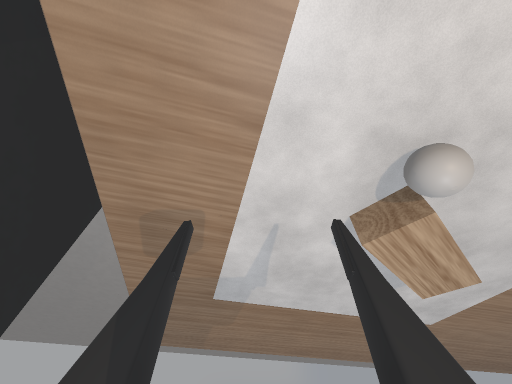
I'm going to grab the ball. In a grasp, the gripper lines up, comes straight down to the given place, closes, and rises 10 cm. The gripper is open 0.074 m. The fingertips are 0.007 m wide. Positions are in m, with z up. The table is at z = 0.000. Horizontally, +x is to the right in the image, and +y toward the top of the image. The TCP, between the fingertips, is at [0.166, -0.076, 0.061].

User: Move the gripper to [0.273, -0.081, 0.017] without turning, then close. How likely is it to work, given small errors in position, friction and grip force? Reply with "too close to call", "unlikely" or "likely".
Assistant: too close to call
